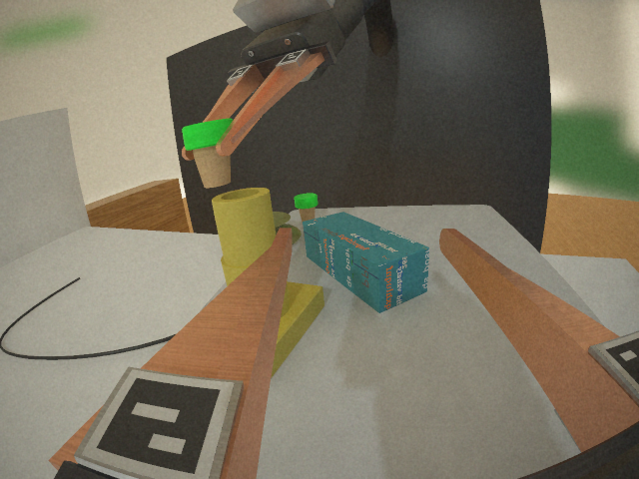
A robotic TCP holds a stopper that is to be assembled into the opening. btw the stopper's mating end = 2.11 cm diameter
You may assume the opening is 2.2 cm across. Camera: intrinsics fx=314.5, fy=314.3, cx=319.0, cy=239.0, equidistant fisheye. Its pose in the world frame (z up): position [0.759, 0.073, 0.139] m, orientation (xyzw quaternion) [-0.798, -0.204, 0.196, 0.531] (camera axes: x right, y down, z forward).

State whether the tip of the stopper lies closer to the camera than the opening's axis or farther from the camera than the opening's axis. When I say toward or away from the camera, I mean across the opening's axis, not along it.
Farther

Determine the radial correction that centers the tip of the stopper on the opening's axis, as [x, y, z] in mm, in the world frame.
[15.7, 2.4, 0.0]

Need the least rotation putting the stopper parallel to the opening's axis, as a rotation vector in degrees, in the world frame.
[-1, 0, 0]

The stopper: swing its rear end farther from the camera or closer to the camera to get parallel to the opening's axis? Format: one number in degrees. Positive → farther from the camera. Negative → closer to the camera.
+1

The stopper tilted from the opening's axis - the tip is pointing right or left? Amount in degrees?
1 degree right

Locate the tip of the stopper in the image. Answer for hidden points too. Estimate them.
[217, 184]

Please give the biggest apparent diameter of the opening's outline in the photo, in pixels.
39

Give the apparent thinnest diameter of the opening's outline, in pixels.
7

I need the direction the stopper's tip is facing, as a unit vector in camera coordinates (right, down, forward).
[0.11, 0.92, 0.37]

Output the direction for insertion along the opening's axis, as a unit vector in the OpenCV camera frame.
[0.10, 0.93, 0.36]

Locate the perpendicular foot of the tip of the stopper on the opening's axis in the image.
[238, 183]

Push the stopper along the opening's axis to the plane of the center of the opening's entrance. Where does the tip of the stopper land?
[219, 194]
